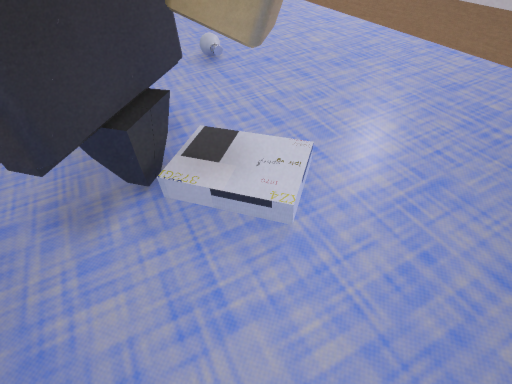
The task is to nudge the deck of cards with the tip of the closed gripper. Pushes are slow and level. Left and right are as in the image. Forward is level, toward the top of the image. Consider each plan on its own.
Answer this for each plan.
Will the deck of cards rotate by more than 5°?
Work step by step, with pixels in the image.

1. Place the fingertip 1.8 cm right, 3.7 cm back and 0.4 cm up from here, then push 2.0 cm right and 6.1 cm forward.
Center of mass: (240, 168)
Path: (155, 213) to (202, 149)
Looking along the push, its line passes 3.4 cm left of the center of mass.
Pushing on the left turns it clockwise.
Answer: Yes

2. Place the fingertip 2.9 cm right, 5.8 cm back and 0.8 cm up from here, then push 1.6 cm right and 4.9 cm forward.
Center of mass: (240, 168)
Path: (164, 238) to (205, 175)
Looking along the push, its line passes 1.7 cm left of the center of mass.
Pushing on the left turns it clockwise.
Answer: Yes

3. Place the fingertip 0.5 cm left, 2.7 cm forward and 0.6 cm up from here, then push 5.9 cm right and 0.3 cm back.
Center of mass: (240, 168)
Path: (145, 147) to (225, 147)
Looking along the push, its line passes 2.2 cm left of the center of mass.
Pushing on the left turns it clockwise.
Answer: Yes

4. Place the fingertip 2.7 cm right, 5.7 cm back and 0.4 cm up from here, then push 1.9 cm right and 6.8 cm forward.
Center of mass: (240, 168)
Path: (163, 241) to (213, 160)
Looking along the push, its line passes 2.1 cm left of the center of mass.
Pushing on the left turns it clockwise.
Answer: Yes

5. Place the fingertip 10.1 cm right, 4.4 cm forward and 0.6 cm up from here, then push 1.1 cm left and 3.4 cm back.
Center of mass: (240, 168)
Path: (287, 128) to (275, 156)
Looking along the push, its line passes 2.0 cm left of the center of mass.
Pushing on the left turns it clockwise.
Answer: Yes

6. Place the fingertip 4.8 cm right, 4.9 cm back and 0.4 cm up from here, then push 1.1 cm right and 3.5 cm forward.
Center of mass: (240, 168)
Path: (205, 229) to (229, 185)
Looking along the push, its line passes 0.1 cm left of the center of mass.
That leaves almost no lever to turn it.
Answer: No

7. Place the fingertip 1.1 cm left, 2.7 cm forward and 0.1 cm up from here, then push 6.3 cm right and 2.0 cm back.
Center of mass: (240, 168)
Path: (139, 153) to (221, 168)
The line of the push goes through the center of mass.
That leaves almost no lever to turn it.
Answer: No

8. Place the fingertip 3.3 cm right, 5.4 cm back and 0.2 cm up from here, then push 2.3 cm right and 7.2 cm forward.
Center of mass: (240, 168)
Path: (176, 238) to (227, 156)
Looking along the push, its line passes 1.4 cm left of the center of mass.
Pushing on the left turns it clockwise.
Answer: Yes
